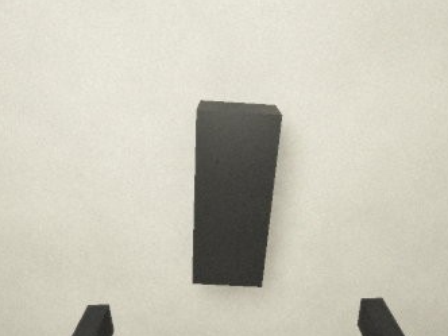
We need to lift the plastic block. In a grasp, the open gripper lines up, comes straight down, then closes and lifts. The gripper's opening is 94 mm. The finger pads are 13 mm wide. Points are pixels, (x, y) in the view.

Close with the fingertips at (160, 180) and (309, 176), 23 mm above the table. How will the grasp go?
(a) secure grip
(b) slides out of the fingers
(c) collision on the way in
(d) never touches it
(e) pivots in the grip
a
